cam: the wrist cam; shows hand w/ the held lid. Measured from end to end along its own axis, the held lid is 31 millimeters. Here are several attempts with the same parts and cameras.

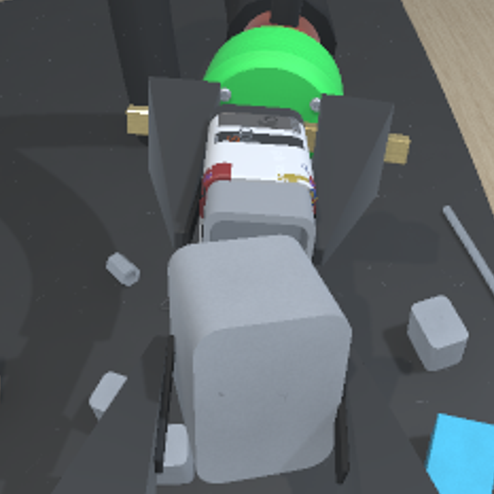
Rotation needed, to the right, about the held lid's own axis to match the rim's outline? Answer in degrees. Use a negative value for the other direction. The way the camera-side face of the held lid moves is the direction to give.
3

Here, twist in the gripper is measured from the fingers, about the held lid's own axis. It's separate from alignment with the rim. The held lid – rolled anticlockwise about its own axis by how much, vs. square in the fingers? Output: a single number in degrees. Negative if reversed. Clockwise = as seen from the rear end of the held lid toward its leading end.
3

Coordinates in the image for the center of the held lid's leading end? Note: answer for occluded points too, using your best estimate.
(234, 317)

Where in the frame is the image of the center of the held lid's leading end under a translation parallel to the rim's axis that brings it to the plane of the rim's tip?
(236, 278)

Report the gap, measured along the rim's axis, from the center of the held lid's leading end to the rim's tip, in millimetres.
16

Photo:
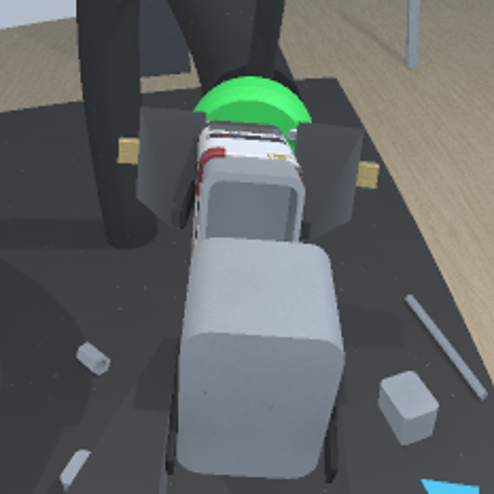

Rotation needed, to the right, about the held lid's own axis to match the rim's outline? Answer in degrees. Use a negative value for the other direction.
1

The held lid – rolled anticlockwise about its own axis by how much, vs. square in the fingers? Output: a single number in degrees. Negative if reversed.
0

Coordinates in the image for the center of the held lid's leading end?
(254, 315)

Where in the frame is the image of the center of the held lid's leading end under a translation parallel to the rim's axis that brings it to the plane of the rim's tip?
(247, 264)

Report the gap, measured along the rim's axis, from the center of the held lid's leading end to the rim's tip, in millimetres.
30

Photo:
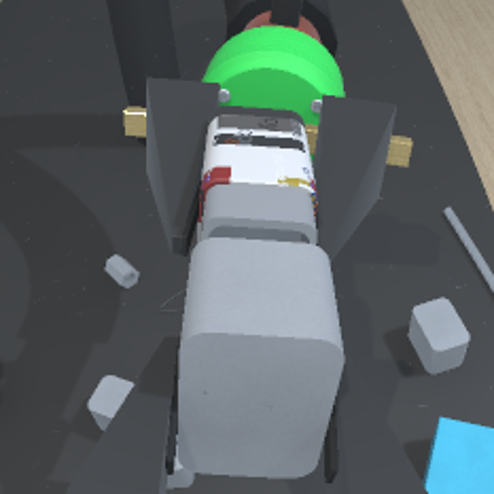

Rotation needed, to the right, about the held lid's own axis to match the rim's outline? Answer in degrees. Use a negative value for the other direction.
0

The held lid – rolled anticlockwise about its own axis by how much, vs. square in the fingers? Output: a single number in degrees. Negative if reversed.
0

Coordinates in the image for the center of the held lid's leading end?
(254, 315)

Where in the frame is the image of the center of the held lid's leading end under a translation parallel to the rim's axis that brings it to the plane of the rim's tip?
(254, 286)

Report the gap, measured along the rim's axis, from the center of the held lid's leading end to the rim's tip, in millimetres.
11

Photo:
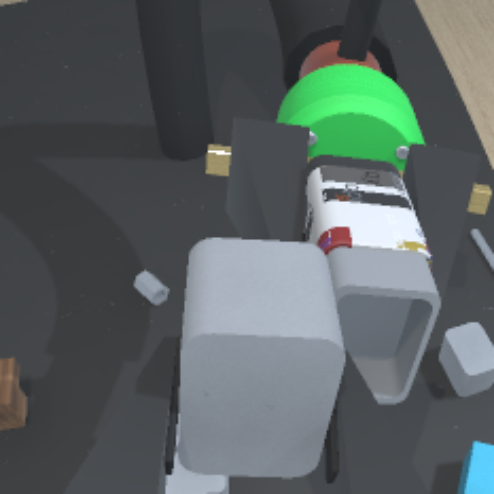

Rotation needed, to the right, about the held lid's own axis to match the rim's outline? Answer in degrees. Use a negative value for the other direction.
1

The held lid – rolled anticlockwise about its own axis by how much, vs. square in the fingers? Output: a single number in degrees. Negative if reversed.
0

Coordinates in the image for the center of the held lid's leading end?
(252, 314)

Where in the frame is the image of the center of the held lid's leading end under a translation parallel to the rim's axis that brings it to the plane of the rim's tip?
(252, 311)

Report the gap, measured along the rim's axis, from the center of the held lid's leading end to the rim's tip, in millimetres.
1

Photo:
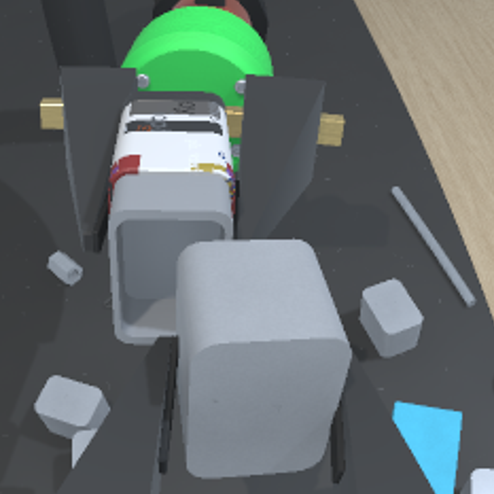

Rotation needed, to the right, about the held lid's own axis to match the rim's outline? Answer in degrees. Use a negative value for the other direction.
0

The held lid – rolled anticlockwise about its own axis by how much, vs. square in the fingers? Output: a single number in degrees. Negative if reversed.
0

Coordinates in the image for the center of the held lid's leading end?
(241, 313)

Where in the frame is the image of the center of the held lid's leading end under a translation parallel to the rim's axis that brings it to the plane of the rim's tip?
(240, 306)

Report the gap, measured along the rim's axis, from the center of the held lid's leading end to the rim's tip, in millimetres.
3

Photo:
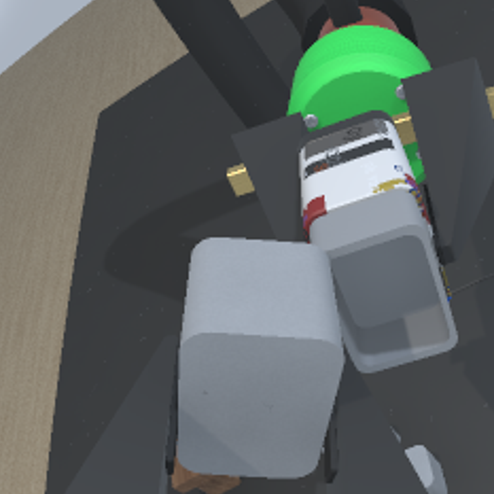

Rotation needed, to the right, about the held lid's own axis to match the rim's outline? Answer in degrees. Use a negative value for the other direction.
-28

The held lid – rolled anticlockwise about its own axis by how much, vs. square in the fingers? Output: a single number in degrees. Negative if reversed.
0

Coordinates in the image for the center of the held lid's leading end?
(254, 315)

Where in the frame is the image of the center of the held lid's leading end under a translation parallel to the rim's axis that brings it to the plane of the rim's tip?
(254, 311)

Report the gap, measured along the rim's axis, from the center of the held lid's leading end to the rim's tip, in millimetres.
1

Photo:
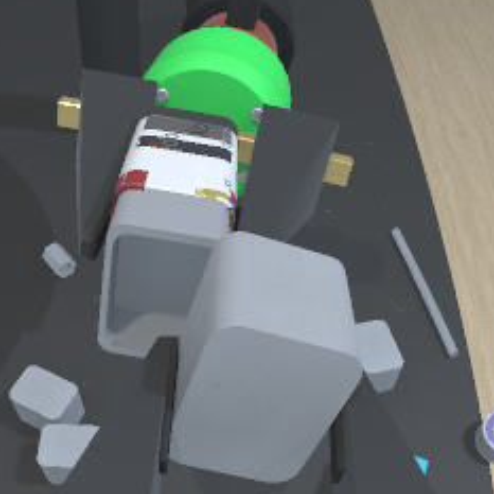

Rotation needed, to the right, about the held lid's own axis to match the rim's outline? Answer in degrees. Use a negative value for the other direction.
-7

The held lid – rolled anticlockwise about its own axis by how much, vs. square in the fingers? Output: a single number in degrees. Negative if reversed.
-14

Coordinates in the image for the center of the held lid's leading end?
(256, 315)

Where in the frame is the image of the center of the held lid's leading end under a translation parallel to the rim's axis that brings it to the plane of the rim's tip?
(256, 312)

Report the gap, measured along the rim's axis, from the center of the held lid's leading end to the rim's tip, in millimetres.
1

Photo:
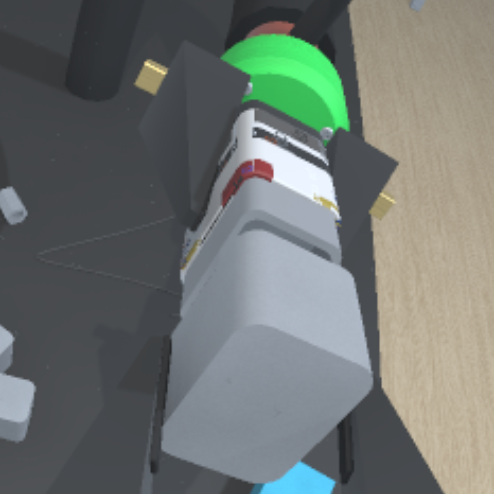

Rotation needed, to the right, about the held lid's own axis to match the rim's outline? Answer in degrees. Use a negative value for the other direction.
0

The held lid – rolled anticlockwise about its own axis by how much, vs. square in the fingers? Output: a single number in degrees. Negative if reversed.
-25

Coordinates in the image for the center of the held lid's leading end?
(259, 315)

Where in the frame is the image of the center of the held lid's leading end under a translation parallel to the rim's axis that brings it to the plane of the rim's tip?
(258, 288)

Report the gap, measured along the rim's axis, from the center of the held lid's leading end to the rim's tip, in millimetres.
11
